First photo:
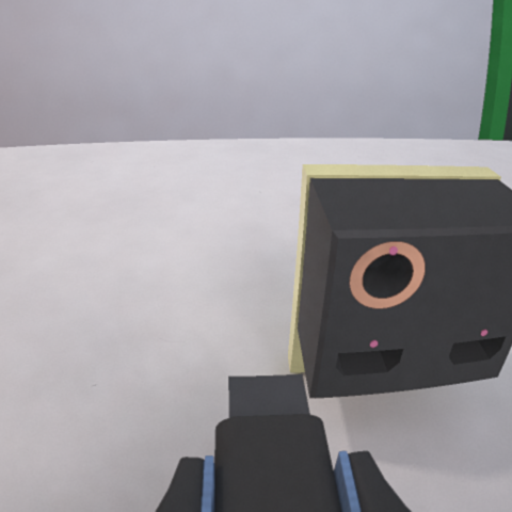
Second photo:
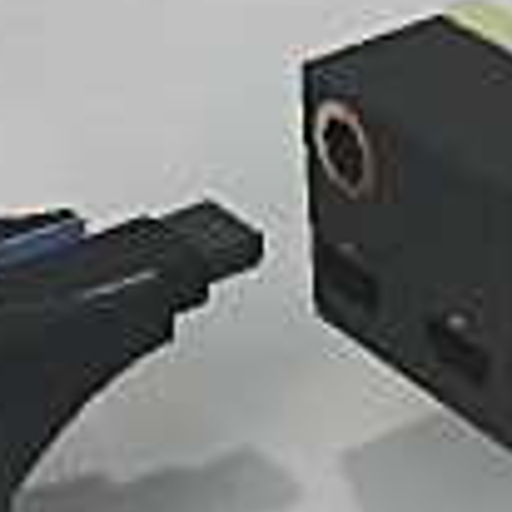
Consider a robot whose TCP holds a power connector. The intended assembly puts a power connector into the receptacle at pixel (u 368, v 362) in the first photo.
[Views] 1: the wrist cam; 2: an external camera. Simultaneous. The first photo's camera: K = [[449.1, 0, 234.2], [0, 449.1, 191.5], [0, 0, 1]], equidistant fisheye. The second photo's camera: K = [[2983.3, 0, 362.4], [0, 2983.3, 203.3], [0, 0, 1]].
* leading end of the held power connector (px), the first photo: (264, 386)
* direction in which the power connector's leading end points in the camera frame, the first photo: [-0.02, -0.37, 0.93]
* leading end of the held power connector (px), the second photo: (238, 234)
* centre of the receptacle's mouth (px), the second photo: (351, 281)
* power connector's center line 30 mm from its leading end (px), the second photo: (106, 285)
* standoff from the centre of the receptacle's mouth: 7 mm
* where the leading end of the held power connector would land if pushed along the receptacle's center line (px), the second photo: (267, 223)
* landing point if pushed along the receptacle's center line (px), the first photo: (263, 367)
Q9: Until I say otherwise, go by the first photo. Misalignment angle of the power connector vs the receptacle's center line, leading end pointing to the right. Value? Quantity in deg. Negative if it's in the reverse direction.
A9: -1
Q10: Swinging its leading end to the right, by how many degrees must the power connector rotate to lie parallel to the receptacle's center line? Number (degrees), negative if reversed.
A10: 1
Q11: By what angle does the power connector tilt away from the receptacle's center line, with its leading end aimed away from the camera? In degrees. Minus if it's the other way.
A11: 1
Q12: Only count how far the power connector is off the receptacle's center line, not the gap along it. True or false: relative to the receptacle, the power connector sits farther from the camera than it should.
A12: False
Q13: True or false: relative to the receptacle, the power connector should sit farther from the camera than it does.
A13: True
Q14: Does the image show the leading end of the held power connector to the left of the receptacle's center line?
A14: yes
